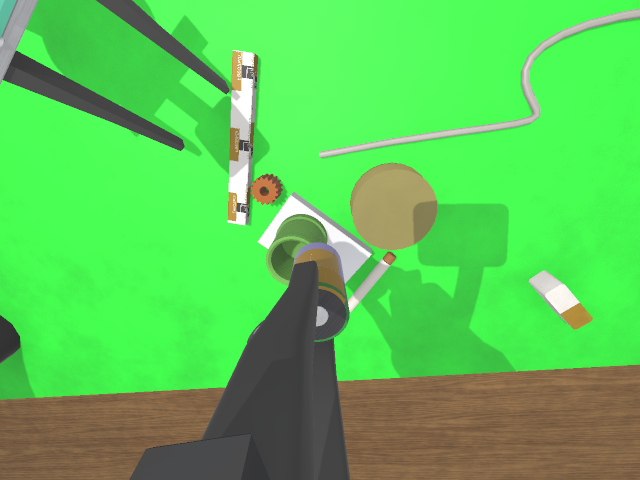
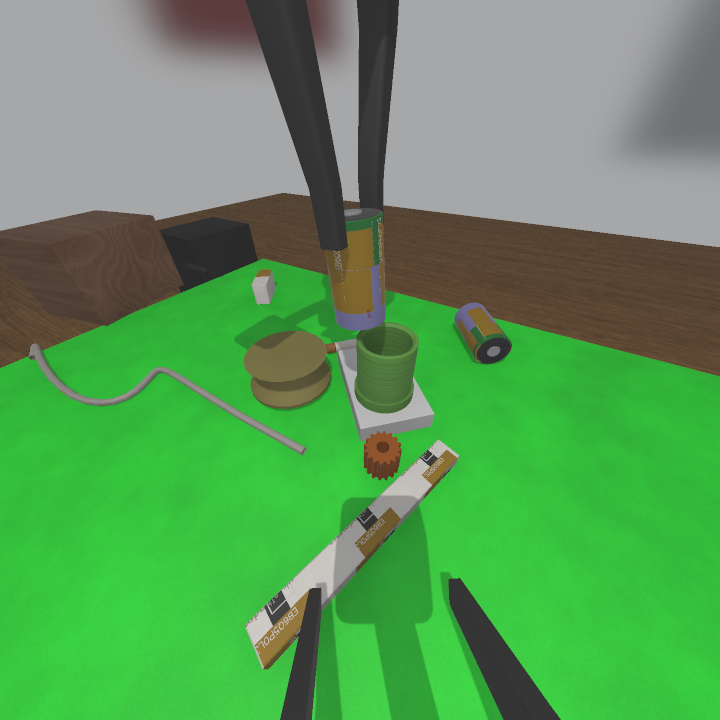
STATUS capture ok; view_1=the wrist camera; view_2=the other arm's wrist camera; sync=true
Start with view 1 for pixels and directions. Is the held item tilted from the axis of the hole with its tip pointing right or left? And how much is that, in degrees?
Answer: Left, 4°
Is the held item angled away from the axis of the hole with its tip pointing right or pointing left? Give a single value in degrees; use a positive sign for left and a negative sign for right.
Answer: 4
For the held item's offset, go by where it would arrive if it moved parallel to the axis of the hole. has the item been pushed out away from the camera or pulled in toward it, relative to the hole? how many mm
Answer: pulled in toward the camera, 9.5 mm
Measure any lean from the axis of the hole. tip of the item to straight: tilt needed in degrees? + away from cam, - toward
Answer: -3°
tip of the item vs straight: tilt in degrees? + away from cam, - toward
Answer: +3°
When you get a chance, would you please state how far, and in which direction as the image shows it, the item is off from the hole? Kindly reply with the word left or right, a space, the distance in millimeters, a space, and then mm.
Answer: right 17.3 mm
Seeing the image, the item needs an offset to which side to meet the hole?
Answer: The left
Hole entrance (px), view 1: (292, 262)
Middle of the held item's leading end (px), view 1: (317, 264)
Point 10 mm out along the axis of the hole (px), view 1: (290, 268)
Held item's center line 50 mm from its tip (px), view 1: (316, 303)
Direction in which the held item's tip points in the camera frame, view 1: [0.00, -0.34, 0.94]
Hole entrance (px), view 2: (387, 338)
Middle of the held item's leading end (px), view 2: (361, 317)
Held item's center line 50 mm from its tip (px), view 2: (353, 236)
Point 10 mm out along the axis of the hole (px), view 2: (388, 325)
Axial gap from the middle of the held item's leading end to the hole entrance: 10.3 mm
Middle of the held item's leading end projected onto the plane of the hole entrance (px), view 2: (361, 330)
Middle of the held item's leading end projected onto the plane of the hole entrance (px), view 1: (318, 258)
